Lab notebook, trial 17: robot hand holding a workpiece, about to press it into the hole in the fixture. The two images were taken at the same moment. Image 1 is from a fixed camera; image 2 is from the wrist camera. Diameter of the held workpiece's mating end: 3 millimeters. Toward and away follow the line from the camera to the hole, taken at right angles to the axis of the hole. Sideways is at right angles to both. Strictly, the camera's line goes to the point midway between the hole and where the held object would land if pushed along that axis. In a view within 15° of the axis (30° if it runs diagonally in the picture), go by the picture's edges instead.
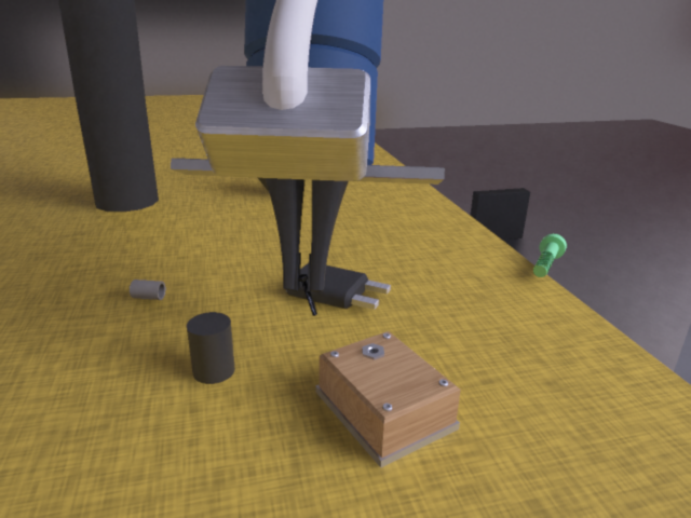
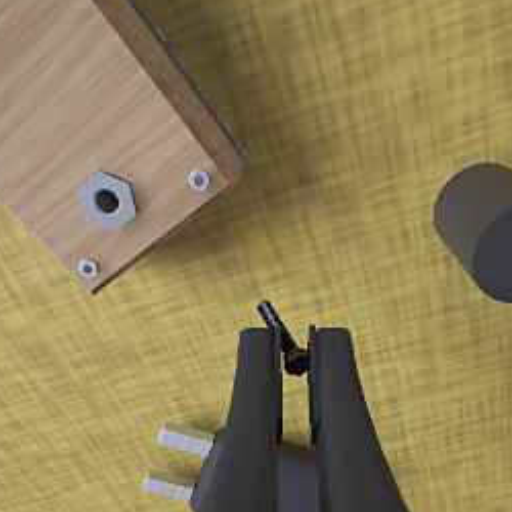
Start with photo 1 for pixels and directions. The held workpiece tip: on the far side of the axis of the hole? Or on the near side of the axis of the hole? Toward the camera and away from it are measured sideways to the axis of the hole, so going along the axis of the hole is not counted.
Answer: far side
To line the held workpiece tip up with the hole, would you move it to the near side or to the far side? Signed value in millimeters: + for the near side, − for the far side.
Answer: 22
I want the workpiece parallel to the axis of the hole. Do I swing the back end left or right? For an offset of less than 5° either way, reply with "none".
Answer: right
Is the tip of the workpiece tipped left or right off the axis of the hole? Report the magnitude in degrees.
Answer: 16° right
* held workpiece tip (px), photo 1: (315, 314)
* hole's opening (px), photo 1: (373, 350)
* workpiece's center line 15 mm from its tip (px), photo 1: (306, 289)
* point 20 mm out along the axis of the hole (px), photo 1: (375, 315)
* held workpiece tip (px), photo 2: (263, 306)
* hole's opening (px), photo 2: (106, 202)
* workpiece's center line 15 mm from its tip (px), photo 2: (285, 342)
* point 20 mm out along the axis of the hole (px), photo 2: (75, 237)
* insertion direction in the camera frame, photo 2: [0.00, -0.56, 0.83]
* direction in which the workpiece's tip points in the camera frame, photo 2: [-0.28, -0.54, 0.79]
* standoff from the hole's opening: 6 mm
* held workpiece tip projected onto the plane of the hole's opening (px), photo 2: (263, 292)
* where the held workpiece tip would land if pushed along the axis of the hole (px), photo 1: (315, 325)
